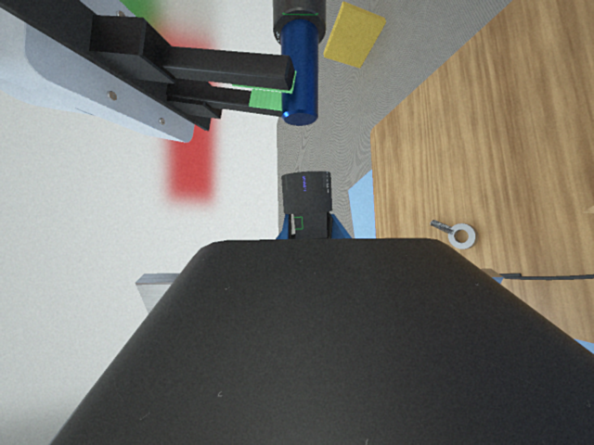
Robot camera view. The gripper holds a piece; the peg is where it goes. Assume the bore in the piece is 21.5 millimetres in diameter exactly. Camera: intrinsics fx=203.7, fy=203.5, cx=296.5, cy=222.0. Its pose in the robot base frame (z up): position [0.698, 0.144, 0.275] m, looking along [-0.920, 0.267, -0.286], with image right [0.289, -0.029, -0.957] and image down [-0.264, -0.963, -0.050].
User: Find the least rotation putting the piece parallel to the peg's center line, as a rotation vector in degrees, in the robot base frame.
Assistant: [-3, 1, -1]
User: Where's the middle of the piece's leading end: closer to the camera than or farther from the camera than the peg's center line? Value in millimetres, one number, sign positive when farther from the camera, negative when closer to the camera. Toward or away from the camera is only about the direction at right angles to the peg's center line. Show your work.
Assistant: Leading end at (305, 174), peg at (299, 120)
Gap along the axis ≈ 29.7 mm
Pushed straight on, it lands at (305, 122)
Its miss has a component of 2.7 px farther from the camera
Scale that way ≈ 0.68 px/mm
Offset = 2.7 / 0.68 = 4.0 mm
Answer: 4.0
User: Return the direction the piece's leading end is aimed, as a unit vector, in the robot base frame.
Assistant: [0.34, 0.93, 0.14]
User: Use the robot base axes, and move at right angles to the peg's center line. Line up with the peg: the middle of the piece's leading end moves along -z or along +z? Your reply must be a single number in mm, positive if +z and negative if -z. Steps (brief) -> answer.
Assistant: Move right ≈ -3.3 mm, along [0.32, -0.03, -0.95]
Move farther from the camera ≈ -3.9 mm, along [-0.88, 0.36, -0.31]
z: -3.3 × -0.95 + -3.9 × -0.31 = 4.3 mm
Answer: 4.3
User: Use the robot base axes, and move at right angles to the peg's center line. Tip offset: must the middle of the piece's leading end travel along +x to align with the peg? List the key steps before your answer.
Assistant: Move right ≈ -3.3 mm, along [0.32, -0.03, -0.95]
Move farther from the camera ≈ -3.9 mm, along [-0.88, 0.36, -0.31]
x: -3.3 × 0.32 + -3.9 × -0.88 = 2.4 mm
Answer: yes
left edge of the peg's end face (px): (283, 120)
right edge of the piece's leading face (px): (330, 173)
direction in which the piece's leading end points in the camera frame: [-0.06, -0.99, -0.10]
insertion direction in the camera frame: [-0.01, -0.99, -0.10]
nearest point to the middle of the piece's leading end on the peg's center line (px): (300, 173)
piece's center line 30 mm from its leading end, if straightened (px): (306, 224)
